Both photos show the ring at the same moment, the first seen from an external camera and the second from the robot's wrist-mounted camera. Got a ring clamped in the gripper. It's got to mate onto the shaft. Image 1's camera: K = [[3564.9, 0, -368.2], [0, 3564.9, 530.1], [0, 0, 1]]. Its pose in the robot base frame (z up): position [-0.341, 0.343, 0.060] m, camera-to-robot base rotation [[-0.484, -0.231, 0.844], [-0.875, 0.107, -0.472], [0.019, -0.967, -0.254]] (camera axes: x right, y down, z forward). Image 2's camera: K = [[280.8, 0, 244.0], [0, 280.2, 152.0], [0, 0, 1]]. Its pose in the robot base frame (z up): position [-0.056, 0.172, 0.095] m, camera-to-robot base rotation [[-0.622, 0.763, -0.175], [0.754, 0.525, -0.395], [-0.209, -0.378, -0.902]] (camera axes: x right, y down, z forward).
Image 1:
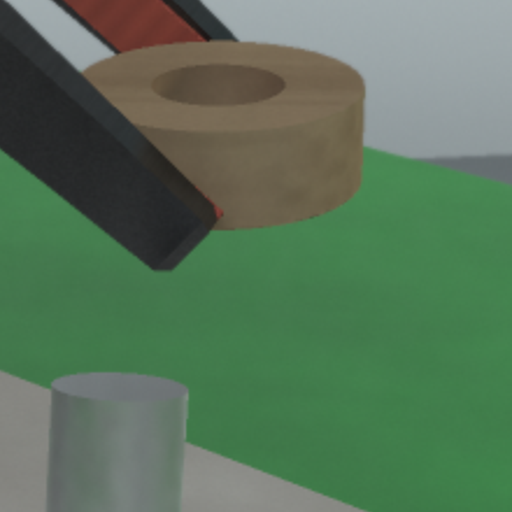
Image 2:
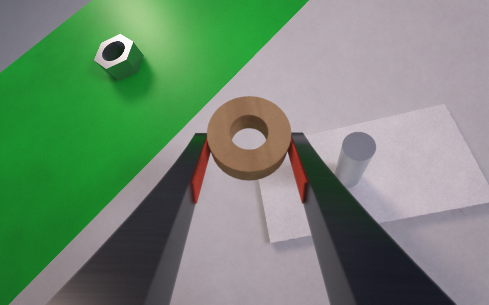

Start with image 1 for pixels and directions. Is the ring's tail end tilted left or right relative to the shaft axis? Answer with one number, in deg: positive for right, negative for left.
-2

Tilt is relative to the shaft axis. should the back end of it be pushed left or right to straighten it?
right

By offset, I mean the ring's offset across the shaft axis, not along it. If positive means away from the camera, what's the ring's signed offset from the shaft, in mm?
+37.7 mm

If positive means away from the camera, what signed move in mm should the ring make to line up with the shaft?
-37.7 mm

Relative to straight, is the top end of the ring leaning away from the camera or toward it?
It leans 11 degrees toward the camera.

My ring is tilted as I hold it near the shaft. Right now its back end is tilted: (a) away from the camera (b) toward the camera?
b

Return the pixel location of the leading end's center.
[216, 181]

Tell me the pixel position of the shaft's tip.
[119, 386]

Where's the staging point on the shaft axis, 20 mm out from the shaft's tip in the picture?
[132, 154]

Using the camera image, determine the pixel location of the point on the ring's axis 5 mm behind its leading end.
[217, 130]

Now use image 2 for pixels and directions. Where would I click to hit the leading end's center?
[249, 144]

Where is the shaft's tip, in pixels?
[358, 146]

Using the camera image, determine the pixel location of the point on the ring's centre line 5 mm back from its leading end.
[249, 137]

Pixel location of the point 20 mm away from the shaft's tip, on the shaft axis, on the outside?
[369, 119]

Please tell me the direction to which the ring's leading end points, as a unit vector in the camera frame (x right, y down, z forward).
[0.02, 0.39, 0.92]

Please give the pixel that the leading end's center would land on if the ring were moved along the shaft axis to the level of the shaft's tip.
[255, 156]

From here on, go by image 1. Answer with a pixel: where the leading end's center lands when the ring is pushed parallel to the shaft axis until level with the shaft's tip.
[208, 308]

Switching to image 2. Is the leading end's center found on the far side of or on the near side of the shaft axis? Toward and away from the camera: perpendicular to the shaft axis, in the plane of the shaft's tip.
near side

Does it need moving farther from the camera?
Yes.
